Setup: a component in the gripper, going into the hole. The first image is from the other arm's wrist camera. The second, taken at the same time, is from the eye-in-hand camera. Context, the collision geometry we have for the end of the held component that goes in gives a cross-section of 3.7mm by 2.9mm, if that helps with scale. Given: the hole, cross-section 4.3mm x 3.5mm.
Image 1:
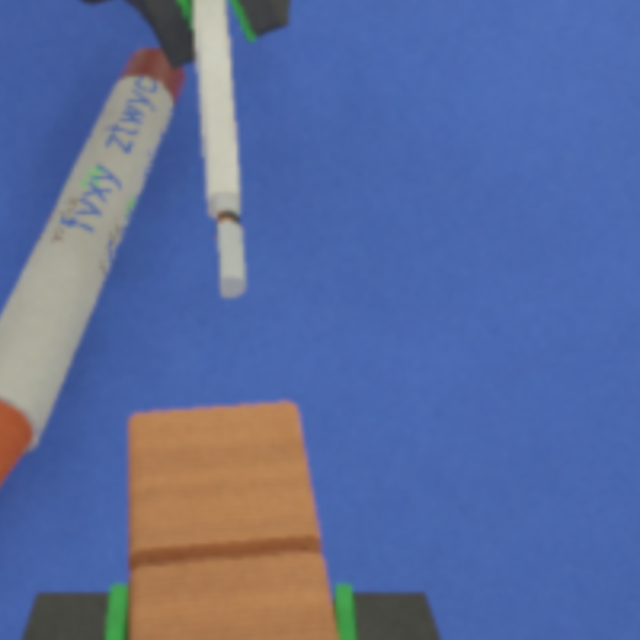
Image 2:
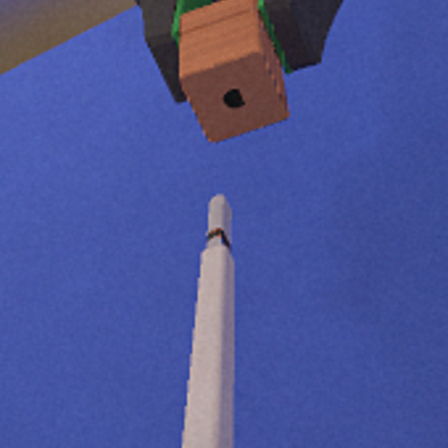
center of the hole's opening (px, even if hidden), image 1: [213, 465]
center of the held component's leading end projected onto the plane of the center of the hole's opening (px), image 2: [217, 110]
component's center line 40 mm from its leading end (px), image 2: [209, 414]
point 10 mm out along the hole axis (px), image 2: [237, 132]
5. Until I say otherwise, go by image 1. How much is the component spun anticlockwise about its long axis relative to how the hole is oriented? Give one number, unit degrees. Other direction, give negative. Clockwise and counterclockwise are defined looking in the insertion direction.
3
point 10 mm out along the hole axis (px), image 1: [206, 383]
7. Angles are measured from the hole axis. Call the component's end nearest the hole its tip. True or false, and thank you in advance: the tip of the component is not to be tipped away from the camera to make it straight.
True
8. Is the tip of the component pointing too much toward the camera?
No
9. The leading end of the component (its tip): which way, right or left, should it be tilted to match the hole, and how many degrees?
Right, 2°
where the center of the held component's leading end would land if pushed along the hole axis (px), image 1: [253, 471]
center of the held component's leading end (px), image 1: [230, 286]
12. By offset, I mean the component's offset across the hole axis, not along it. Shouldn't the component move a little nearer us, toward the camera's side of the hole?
Yes
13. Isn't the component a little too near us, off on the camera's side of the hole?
No
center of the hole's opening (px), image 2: [234, 98]
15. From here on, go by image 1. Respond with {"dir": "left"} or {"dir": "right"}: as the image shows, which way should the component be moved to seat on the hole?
{"dir": "left"}
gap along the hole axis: 25.0 mm
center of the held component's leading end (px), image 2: [221, 204]
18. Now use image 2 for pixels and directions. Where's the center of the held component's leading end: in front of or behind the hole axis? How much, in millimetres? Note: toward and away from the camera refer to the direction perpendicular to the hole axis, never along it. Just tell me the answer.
behind, 2.3 mm
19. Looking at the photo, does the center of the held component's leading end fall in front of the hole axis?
no
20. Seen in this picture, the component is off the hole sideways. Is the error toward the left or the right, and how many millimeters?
Toward the left, 3.3 mm
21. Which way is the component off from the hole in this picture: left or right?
left
